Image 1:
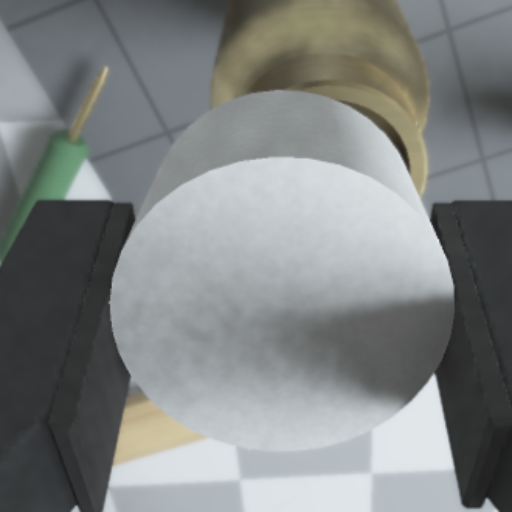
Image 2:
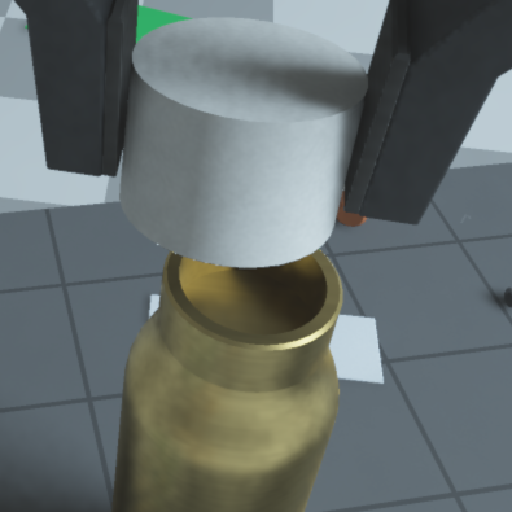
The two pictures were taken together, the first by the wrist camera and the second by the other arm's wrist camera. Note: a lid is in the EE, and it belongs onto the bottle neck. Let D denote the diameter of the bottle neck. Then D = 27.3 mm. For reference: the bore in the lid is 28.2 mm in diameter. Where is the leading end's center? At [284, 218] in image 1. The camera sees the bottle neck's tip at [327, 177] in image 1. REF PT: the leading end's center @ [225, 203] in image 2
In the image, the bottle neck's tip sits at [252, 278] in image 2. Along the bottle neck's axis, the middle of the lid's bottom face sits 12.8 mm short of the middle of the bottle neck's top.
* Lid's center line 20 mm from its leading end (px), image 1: [284, 307]
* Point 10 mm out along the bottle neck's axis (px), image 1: [332, 217]
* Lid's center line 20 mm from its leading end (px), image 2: [246, 79]
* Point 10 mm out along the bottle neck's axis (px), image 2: [262, 230]
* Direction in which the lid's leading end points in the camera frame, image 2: [-0.05, 0.82, 0.57]
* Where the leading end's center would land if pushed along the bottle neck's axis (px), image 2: [215, 265]
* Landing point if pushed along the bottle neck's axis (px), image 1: [284, 167]
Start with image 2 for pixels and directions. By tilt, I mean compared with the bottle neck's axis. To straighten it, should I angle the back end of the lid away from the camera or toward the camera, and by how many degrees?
Toward the camera, 8 degrees
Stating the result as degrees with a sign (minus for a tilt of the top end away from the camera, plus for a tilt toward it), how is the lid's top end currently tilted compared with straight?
-8°
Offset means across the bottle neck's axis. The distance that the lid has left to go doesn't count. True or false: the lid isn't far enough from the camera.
False
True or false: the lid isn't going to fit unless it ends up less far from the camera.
True
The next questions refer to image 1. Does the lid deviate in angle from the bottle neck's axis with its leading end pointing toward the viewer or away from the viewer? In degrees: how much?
Away, 8°
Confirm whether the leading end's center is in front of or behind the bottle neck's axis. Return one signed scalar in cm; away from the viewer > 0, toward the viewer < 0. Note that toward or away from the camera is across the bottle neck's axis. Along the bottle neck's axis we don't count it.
-0.19
